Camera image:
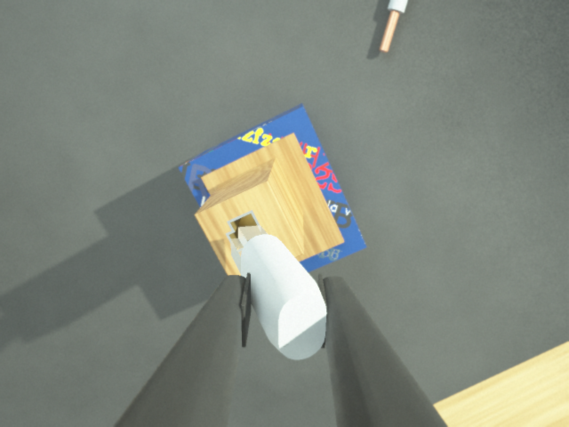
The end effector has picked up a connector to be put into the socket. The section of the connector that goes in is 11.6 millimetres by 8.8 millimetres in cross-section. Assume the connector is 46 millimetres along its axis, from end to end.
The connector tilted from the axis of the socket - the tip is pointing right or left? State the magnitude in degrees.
19 deg left
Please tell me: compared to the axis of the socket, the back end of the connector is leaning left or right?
right
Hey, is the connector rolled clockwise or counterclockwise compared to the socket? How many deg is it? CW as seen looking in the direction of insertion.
26 deg clockwise
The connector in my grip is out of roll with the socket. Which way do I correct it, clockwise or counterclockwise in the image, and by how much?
Counterclockwise, by 26°.
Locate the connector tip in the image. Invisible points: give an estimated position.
(249, 245)
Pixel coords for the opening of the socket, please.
(249, 235)
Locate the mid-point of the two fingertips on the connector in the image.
(284, 292)
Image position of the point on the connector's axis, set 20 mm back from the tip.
(267, 272)
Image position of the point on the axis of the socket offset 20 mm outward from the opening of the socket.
(241, 259)
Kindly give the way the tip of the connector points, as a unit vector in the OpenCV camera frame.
[-0.30, -0.28, 0.91]
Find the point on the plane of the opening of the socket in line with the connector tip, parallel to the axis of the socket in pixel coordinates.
(252, 235)
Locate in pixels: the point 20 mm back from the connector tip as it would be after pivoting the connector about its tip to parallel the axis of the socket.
(240, 272)
